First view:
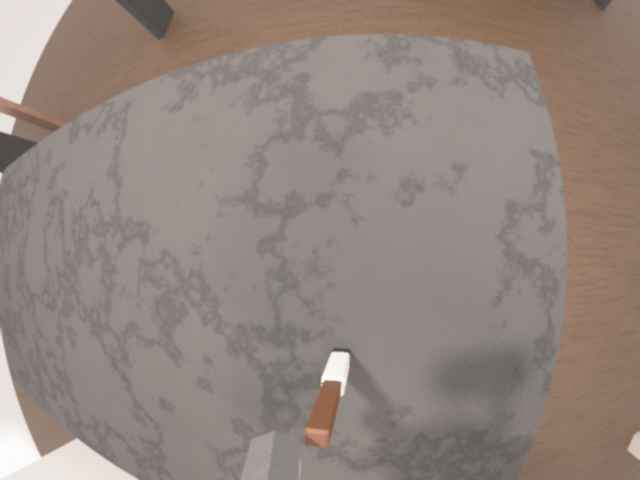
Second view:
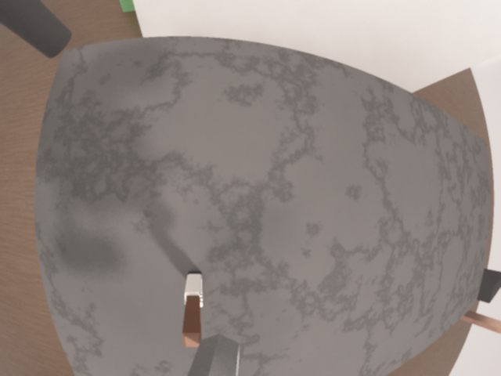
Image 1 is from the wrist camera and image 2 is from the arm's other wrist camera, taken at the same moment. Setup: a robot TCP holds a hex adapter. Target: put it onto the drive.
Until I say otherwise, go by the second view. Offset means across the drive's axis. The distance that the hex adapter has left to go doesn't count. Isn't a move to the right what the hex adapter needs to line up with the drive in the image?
No
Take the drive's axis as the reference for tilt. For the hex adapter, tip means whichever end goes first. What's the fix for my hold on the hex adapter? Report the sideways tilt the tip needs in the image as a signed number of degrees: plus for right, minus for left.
-13°
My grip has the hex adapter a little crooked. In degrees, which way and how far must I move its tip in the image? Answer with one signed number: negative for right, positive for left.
13°
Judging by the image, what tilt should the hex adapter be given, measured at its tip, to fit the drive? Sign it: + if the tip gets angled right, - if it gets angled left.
-13°
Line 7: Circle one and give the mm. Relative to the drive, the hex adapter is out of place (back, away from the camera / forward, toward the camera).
Forward, toward the camera, 1.3 mm
